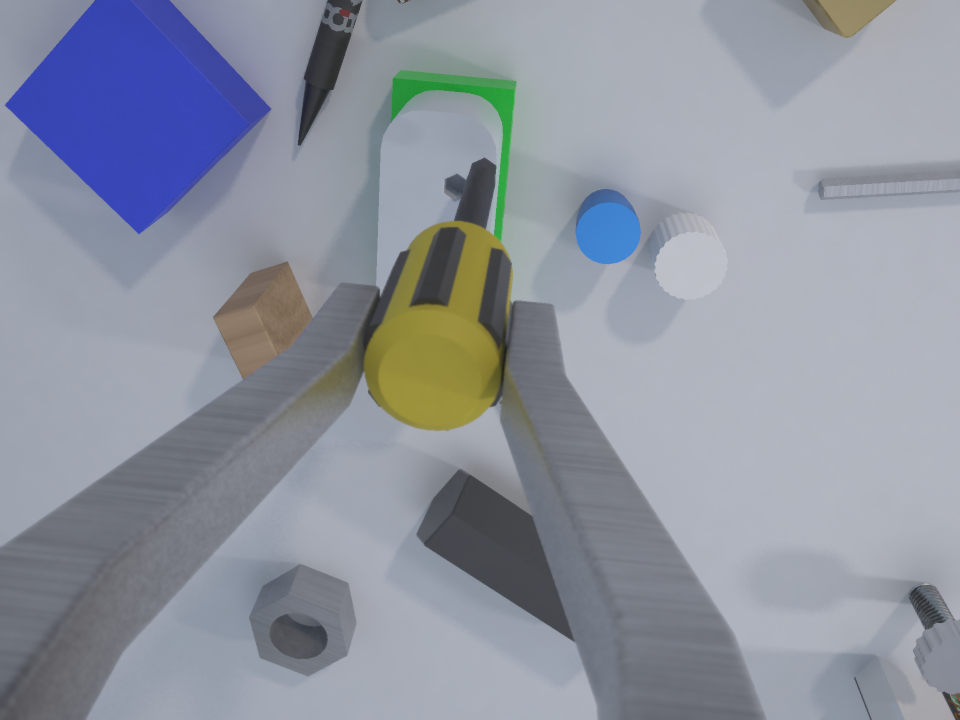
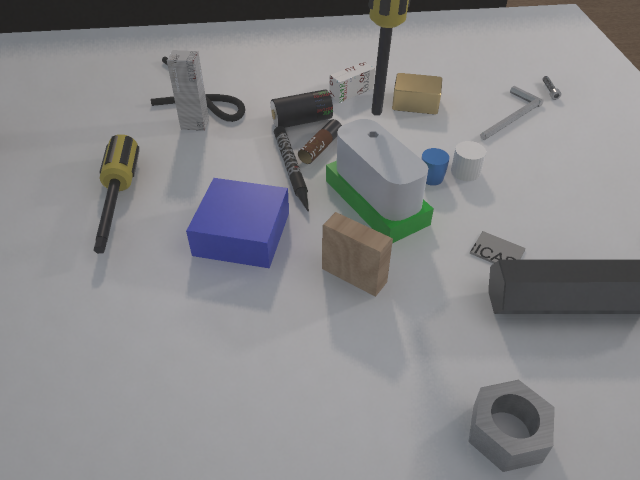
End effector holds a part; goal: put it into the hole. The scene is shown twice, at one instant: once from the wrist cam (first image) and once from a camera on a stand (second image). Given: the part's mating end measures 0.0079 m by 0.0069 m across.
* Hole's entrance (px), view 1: (455, 187)
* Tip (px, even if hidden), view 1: (483, 170)
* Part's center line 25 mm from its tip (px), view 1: (476, 199)
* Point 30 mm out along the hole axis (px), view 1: (444, 217)
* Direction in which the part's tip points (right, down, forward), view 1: [0.08, -0.47, 0.88]
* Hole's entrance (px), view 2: (373, 134)
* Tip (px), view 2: (376, 113)
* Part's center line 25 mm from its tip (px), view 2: (380, 83)
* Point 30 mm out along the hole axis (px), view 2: (376, 98)
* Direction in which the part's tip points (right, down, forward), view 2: [-0.02, 0.67, 0.74]
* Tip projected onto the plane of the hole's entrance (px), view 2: (375, 125)
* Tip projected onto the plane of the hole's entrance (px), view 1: (486, 161)

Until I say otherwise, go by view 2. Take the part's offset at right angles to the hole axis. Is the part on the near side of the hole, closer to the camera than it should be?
No

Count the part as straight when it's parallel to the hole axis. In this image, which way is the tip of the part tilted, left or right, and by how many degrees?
Left, 2 degrees

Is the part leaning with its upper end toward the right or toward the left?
Its upper end is leaning toward the right.

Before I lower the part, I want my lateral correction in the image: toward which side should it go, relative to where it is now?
The left.

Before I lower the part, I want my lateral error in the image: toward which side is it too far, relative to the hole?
The right.

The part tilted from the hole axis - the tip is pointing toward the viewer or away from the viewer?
Away

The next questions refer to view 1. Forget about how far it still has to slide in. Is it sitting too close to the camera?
Yes
